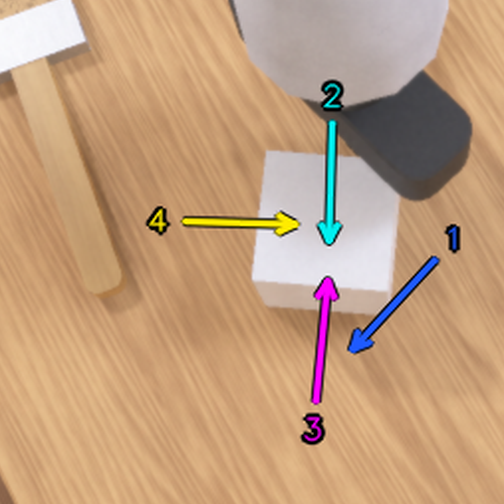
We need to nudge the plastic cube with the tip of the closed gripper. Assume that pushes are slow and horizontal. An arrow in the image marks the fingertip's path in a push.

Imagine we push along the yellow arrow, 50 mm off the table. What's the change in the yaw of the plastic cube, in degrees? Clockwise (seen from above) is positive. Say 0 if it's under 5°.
0

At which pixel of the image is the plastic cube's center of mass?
(329, 235)

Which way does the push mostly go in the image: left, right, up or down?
right

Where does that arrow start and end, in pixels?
From (185, 221) to (294, 224)
